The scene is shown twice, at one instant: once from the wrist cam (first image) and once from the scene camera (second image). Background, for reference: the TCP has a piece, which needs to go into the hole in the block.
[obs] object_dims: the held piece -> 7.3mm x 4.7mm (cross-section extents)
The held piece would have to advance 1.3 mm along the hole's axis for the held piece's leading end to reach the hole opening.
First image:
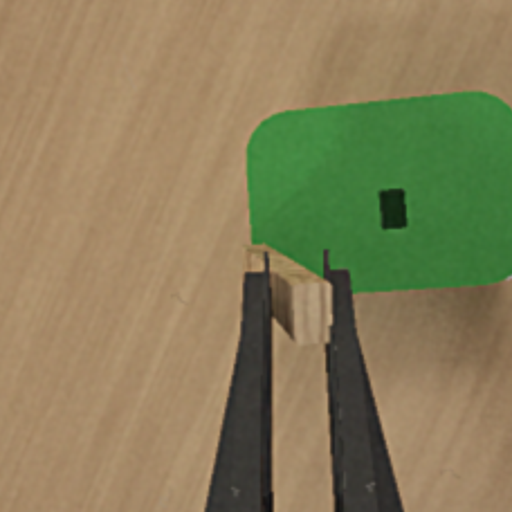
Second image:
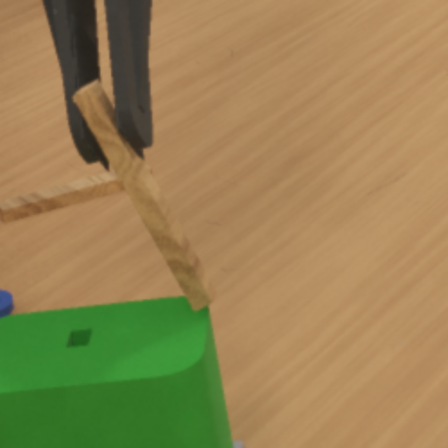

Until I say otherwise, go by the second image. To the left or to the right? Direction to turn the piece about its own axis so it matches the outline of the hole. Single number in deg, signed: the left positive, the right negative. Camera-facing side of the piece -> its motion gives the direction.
-2
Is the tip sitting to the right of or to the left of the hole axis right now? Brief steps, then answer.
Tip at (205, 301), hole at (79, 338)
Gap along the axis ≈ 1.3 mm
Pushed straight in, it lands at (206, 306)
Its miss has a component of 130.9 px to the right
Scale that way ≈ 4.69 px/mm
Offset = 130.9 / 4.69 = 27.9 mm
=> Right
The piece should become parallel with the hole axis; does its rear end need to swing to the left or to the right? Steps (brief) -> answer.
Tip at (205, 301)
50 mm back along its center line: (91, 98)
If it were straight, that would be at (167, 81)
The difference has a component of 76.8 px to the left
At about 4.87 px/mm, that's 76.8 / 4.87 = 15.8 mm
Its rear end leans asin(15.8 / 50) = 18° that way, so its tip points to the right
=> Right
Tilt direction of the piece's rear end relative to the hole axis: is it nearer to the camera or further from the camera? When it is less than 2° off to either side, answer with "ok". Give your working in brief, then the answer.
If it were straight, the piece would be seen about 64° from end-on
It's seen about 76° from end-on
Its rear end leans 76 - 64 = 12° further from the camera, so its tip points nearer to the camera
=> Further
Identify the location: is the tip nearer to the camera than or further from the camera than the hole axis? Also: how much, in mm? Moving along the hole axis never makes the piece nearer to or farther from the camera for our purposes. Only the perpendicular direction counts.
Further, 3.2 mm
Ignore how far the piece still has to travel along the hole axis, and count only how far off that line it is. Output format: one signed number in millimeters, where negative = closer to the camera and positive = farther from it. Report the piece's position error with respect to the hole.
3.2
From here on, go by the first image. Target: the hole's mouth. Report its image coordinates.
(392, 208)
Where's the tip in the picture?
(254, 263)
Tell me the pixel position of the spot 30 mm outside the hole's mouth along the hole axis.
(384, 197)
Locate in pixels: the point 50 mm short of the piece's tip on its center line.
(308, 310)
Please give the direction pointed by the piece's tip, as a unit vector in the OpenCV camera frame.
[-0.20, -0.05, 0.98]
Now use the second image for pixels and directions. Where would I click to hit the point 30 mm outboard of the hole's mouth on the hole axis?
(52, 209)
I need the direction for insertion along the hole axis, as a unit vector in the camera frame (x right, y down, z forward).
[0.17, 0.91, 0.38]
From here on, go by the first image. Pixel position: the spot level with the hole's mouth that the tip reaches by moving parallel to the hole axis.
(256, 263)
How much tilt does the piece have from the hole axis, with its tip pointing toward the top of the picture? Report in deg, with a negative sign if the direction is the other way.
6
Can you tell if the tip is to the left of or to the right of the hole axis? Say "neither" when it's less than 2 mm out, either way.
Left
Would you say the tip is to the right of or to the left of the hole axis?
Left
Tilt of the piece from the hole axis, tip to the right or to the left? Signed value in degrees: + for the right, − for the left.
-21
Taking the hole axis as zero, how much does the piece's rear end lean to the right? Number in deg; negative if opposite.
21
